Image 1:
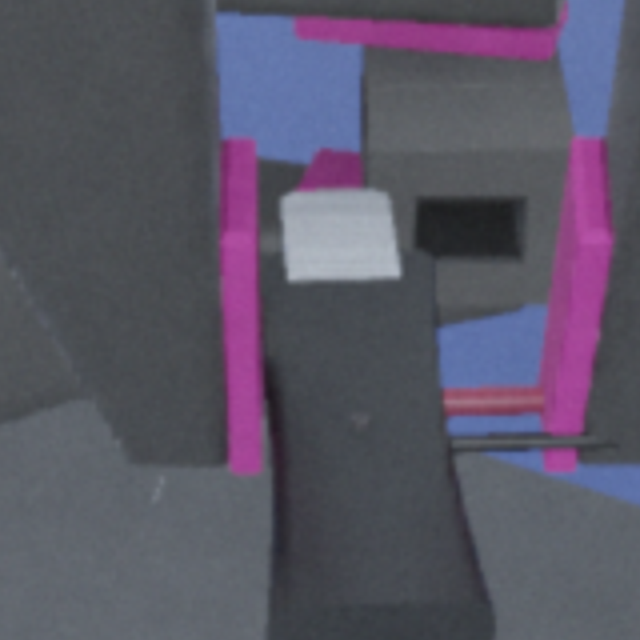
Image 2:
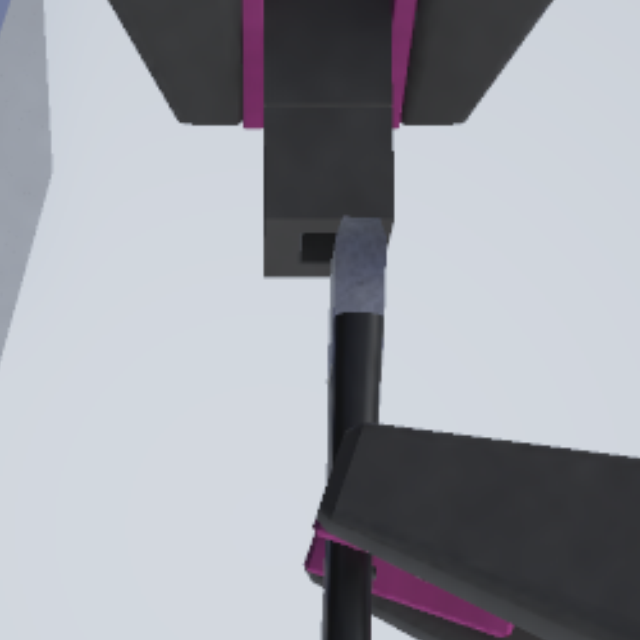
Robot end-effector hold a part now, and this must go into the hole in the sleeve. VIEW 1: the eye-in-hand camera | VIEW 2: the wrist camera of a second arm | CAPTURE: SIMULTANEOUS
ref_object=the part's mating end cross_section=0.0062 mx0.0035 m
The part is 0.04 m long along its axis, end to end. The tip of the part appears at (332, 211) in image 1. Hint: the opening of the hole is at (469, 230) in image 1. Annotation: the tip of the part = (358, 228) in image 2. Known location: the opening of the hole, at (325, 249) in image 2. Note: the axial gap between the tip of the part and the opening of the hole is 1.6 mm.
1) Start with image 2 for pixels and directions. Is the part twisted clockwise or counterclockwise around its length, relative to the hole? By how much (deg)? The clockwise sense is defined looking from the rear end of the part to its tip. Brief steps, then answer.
Across its tip, its midline runs from (341, 227) to (376, 229)
Matched to the hole, that would run from (341, 227) to (376, 229)
So it's rolled about 0°
=> 0°
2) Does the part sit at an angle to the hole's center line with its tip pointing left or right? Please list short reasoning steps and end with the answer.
Tip at (358, 228)
20 mm back along its center line: (349, 504)
If it were straight, that would be at (362, 502)
The difference has a component of 13.1 px left
At about 14.43 px/mm, that's 13.1 / 14.43 = 0.9 mm
Its rear end leans asin(0.9 / 20) = 3° that way, so its tip points right
=> Right
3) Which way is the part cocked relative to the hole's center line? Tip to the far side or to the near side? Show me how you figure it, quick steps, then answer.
If it were straight, the part would be seen about 68° from end-on
It's seen about 70° from end-on
Its rear end leans 70 - 68 = 2° to the far side, so its tip points to the near side
=> Near side
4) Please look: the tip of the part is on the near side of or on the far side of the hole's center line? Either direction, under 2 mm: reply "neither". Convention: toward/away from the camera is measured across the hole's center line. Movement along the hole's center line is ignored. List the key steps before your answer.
Image 2: tip at (358, 228), hole at (325, 249)
Image 1: tip at (332, 211), hole at (469, 230)
Let g be the gap along the axis, d the offset away from image 2's camera, and s the offset to the right in image 2
s ≈ 2.5 mm
In image 2 it looks -1.4 mm out along the axis: 0.93 g + 0.36 d = -1.4
In image 1 it looks -7.8 mm across the axis (right is positive): 1.0 d + 0.09 s = -7.8
Solving: g = 1.6 mm, d = -8.0 mm
=> Near side
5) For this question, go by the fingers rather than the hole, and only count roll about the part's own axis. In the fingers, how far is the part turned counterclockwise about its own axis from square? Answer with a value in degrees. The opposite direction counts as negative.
0
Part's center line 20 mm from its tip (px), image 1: (354, 399)
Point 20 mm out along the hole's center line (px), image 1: (488, 402)
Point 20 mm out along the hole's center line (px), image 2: (328, 502)
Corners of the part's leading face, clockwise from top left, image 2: (343, 216), (379, 218), (374, 239), (339, 238)
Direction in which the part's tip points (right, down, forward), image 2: [0.04, -0.99, 0.12]
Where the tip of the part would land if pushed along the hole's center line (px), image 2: (358, 206)
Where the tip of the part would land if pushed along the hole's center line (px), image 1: (332, 199)
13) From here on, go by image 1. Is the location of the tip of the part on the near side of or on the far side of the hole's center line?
Near side
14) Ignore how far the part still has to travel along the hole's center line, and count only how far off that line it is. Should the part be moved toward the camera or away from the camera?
away from the camera
